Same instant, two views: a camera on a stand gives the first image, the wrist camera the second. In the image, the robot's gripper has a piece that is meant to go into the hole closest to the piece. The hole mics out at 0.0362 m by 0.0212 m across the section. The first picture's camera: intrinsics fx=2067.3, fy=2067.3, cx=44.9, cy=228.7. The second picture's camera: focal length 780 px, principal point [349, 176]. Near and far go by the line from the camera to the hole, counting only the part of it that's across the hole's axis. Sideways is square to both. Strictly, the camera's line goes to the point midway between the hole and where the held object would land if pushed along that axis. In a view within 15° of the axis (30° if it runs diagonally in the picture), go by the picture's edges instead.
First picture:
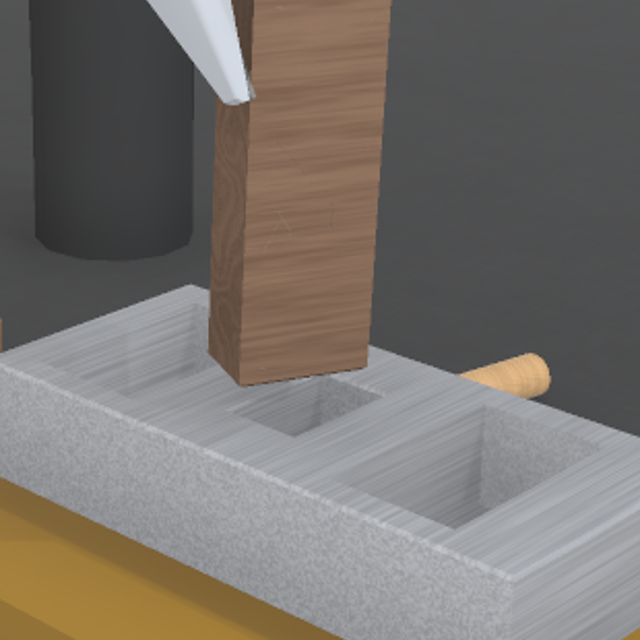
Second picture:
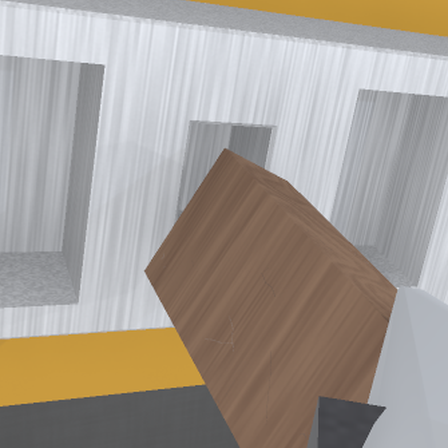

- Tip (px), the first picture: [286, 363]
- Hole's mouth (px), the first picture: [308, 401]
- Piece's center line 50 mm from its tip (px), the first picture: [295, 181]
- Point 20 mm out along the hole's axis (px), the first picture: [310, 329]
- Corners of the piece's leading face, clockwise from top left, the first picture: [213, 357], [330, 341], [360, 369], [241, 387]
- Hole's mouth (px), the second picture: [223, 193]
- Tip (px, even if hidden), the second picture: [216, 222]
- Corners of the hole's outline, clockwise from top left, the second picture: [193, 124], [273, 129], [249, 254], [172, 256]
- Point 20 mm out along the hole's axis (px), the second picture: [249, 227]
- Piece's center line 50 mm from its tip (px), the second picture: [304, 338]
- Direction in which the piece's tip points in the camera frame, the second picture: [-0.48, -0.41, 0.78]
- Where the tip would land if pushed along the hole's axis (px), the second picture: [204, 205]
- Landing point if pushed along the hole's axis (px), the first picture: [285, 400]

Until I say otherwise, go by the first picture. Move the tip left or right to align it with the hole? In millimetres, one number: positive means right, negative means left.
6

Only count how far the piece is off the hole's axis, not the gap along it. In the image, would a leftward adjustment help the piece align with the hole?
No

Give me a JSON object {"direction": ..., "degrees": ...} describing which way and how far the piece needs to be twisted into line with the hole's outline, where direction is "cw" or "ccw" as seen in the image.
{"direction": "ccw", "degrees": 25}

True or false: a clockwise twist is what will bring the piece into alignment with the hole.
False

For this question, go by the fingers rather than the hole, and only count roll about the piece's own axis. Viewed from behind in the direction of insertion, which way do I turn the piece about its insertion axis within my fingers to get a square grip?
Anticlockwise

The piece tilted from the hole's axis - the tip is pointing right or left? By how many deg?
Left, 1°

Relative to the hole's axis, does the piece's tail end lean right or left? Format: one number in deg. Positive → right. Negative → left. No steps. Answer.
1

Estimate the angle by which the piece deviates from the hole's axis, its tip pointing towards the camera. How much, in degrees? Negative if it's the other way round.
-3

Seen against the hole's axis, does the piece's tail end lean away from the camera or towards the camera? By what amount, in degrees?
Towards, 3°
